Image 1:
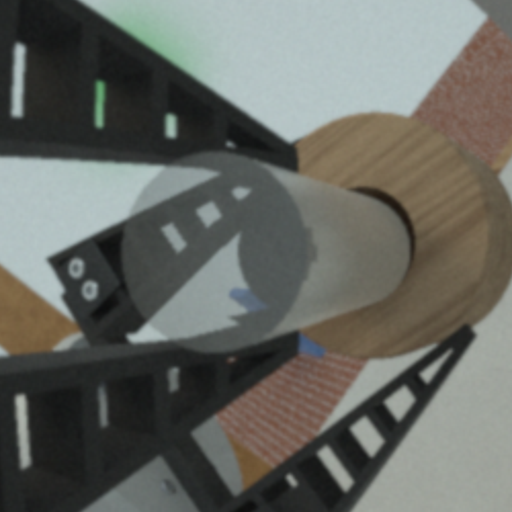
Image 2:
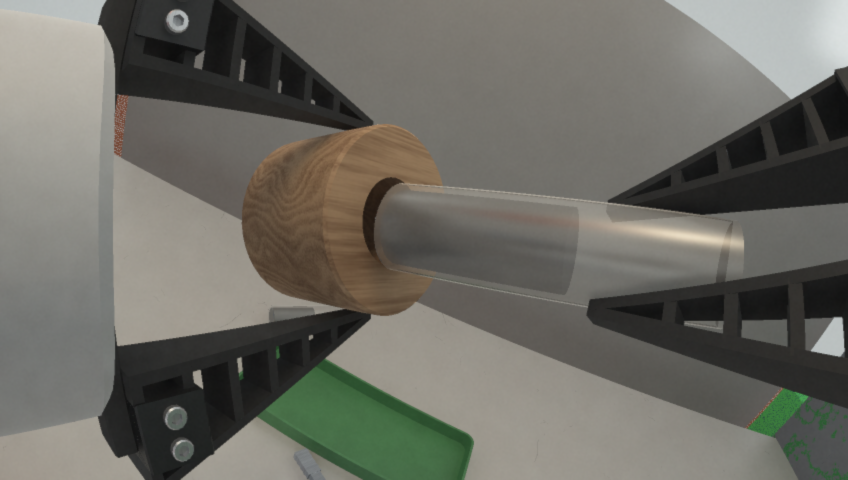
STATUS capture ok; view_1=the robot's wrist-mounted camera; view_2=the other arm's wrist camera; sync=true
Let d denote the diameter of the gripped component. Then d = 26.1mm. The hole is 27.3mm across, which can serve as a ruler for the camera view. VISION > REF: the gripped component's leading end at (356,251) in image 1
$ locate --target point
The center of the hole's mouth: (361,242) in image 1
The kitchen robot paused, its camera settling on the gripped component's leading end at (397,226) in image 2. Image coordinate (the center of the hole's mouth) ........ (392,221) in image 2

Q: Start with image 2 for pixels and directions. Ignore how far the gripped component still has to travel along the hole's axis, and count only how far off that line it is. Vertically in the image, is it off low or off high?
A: Low
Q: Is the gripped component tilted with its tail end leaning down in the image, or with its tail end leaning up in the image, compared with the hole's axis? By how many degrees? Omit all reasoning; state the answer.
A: 6° down
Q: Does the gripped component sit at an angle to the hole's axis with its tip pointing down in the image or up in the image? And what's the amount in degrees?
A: 6° up
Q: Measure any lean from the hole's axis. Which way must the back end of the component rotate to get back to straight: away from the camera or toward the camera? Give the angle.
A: Toward the camera, 6°
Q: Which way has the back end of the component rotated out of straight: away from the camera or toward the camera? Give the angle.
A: Away from the camera, 6°
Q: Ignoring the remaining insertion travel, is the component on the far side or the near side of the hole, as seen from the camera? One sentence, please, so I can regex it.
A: It is on the near side.
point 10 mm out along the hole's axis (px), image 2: (419,222)
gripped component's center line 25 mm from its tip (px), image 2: (474,237)
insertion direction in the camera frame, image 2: [-0.82, -0.04, 0.57]
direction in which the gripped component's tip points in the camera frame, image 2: [-0.87, -0.13, 0.48]
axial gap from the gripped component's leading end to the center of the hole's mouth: 3 mm
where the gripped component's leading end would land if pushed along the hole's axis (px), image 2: (389,226)
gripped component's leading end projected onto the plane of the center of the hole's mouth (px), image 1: (360,251)
